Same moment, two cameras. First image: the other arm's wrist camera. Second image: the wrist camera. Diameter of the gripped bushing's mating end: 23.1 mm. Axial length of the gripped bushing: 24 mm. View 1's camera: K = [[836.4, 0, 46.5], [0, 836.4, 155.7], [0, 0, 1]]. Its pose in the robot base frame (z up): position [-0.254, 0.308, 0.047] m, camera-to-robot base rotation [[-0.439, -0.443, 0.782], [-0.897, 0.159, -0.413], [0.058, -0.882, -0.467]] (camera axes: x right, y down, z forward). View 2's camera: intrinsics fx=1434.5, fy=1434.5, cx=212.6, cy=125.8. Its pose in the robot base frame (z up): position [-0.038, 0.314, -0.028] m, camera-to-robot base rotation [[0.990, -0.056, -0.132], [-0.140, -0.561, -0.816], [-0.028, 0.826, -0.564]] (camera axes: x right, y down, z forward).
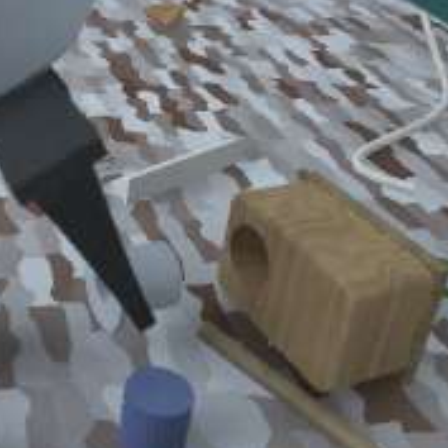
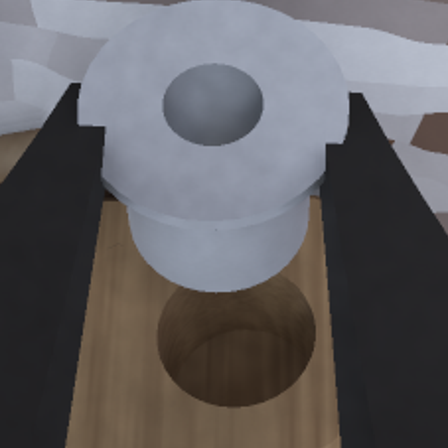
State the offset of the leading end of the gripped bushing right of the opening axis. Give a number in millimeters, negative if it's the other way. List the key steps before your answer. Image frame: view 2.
Leading end at [218, 212], opening at [236, 332]
Gap along the axis ≈ 34.6 mm
Pushed straight in, it lands at [236, 332]
Its miss has a component of 0.8 px right
Scale that way ≈ 6.75 px/mm
Offset = 0.8 / 6.75 = 0.1 mm
Final answer: 0.1
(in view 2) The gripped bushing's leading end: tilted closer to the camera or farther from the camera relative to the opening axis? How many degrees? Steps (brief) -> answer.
Leading end at [218, 212]
20 mm back along its center line: [214, 124]
If it were straight, that would be at [205, 124]
The difference has a component of 0.9 px closer to the camera
At about 7.03 px/mm, that's 0.9 / 7.03 = 0.1 mm
Its rear end leans asin(0.1 / 20) = 0° that way
Final answer: 0 degrees
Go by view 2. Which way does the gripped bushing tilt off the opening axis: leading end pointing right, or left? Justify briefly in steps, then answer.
Leading end at [218, 212]
20 mm back along its center line: [214, 124]
If it were straight, that would be at [205, 124]
The difference has a component of 8.2 px right
At about 8.56 px/mm, that's 8.2 / 8.56 = 1.0 mm
Its rear end leans asin(1.0 / 20) = 3° that way, so its leading end points left
Final answer: left
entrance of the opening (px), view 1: [248, 256]
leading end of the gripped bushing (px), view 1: [165, 273]
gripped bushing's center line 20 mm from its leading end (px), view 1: [113, 283]
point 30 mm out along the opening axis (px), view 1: [177, 271]
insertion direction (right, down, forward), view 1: [0.92, -0.13, 0.36]
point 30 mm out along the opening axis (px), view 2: [220, 230]
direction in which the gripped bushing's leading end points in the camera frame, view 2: [0.03, 0.56, 0.82]
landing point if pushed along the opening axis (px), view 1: [248, 256]
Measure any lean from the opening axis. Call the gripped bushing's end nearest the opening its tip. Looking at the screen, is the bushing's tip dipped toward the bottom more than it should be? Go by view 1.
Yes
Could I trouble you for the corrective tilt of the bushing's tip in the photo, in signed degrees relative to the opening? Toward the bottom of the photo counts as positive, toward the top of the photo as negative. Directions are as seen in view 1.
-2°
